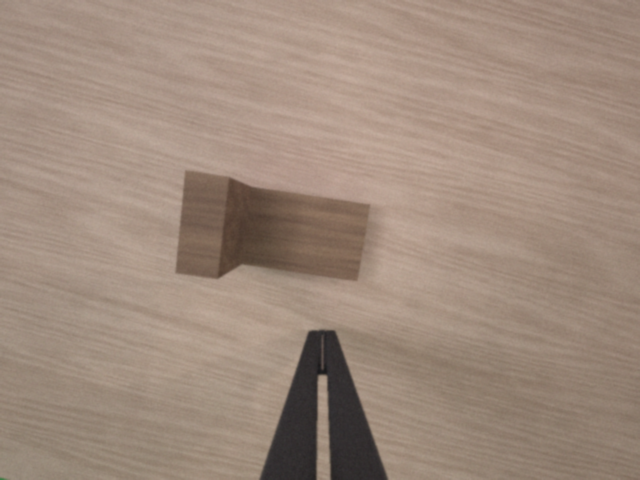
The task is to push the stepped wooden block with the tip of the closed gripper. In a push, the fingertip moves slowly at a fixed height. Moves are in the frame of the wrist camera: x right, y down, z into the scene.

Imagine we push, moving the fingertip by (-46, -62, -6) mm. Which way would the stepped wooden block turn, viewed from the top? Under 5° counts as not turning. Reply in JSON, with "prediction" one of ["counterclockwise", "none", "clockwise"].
{"prediction": "clockwise"}

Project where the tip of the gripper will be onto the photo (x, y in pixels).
(243, 231)

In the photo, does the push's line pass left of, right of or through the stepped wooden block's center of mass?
Left of it
